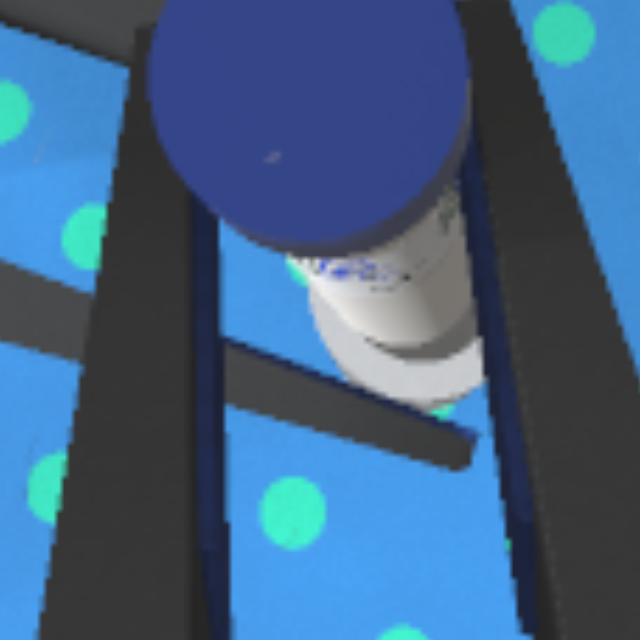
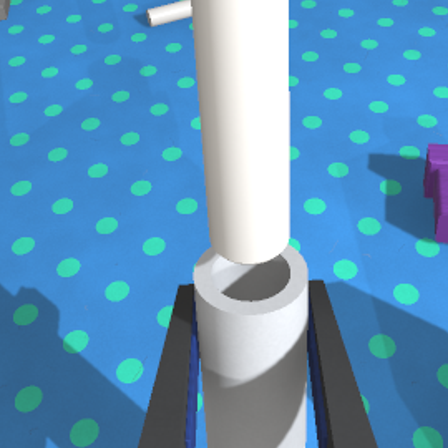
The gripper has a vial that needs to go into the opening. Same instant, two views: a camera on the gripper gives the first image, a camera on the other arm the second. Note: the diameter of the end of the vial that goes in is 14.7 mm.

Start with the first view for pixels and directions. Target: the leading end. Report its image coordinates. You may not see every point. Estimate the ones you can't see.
[401, 262]
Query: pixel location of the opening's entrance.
[420, 277]
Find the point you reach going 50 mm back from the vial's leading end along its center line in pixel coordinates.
[368, 195]
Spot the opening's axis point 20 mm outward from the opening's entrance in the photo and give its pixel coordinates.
[423, 262]
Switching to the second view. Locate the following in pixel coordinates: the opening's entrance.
[250, 272]
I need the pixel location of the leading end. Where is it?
[249, 238]
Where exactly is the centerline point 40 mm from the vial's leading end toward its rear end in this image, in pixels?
[241, 46]
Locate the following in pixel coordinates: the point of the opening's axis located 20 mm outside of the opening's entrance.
[247, 187]
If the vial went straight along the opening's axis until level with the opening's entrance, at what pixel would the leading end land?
[250, 279]
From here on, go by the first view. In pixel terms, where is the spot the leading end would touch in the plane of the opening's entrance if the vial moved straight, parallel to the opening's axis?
[400, 269]
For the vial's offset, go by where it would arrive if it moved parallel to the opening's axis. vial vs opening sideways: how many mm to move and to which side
1.9 mm, right
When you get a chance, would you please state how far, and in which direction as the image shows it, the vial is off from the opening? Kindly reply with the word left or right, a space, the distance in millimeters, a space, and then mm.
left 1.9 mm
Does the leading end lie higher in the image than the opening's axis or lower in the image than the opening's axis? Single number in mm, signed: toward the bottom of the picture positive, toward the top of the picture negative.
-0.7
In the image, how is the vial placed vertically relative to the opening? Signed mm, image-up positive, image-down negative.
+0.7 mm
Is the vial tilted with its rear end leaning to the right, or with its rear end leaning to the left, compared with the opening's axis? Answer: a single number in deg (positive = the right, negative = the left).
-3.1
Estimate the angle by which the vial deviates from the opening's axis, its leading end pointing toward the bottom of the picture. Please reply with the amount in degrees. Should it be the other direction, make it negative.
1.4
